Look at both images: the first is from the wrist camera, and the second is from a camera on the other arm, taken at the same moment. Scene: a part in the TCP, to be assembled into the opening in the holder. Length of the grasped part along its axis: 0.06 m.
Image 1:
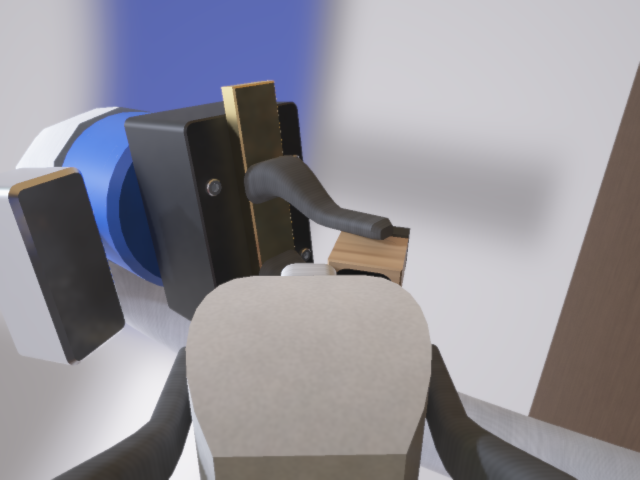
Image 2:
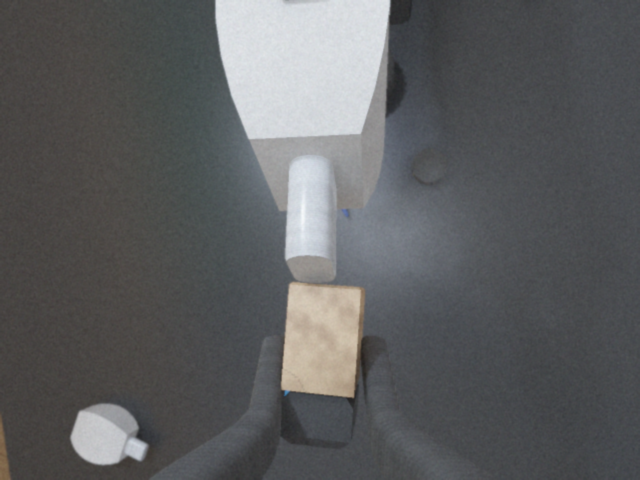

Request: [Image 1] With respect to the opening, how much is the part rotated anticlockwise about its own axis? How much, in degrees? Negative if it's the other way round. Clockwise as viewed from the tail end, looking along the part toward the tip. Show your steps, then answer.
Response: Across its tip, its midline runs from (282, 275) to (335, 274)
Matched to the opening, that would run from (282, 274) to (335, 275)
So it's rolled about 1° anticlockwise
Answer: 1
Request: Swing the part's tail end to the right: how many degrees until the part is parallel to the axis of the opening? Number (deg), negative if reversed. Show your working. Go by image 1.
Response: Tip at (309, 275)
50 mm back along its center line: (309, 437)
If it were straight, that would be at (217, 450)
The difference has a component of 80.3 px to the right
At about 6.98 px/mm, that's 80.3 / 6.98 = 11.5 mm
Its tail end leans asin(11.5 / 50) = 13° that way, so its tip points to the left
Answer: -13
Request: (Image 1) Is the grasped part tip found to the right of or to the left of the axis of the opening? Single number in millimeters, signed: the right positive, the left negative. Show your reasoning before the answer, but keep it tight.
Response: Tip at (309, 275), opening at (362, 284)
Gap along the axis ≈ 1.9 mm
Pushed straight in, it lands at (311, 271)
Its miss has a component of 52.8 px to the left
Scale that way ≈ 4.18 px/mm
Offset = 52.8 / 4.18 = 12.6 mm
Answer: -12.6
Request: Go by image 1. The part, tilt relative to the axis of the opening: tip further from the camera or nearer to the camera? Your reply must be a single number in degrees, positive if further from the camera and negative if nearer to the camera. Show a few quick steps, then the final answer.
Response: If it were straight, the part would be seen about 36° from end-on
It's seen about 27° from end-on
Its tail end leans 36 - 27 = 9° nearer to the camera, so its tip points further from the camera
Answer: 9
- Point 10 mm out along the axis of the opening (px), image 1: (355, 308)
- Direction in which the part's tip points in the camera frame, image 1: [-0.02, -0.39, 0.92]
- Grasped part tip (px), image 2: (311, 270)
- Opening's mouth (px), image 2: (331, 285)
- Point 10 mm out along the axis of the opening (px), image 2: (335, 226)
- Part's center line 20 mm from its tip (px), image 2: (314, 150)
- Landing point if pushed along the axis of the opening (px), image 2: (310, 283)
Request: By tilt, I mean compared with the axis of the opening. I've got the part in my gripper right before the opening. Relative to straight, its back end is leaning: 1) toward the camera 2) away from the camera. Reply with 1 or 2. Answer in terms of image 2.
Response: 2
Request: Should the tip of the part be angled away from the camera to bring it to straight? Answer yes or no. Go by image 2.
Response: yes
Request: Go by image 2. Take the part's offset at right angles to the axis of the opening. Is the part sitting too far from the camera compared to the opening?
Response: No
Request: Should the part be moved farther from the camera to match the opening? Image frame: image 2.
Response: Yes
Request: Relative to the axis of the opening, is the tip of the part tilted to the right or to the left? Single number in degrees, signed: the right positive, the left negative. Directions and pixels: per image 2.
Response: 3
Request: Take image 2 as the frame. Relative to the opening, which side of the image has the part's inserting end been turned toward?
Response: Right
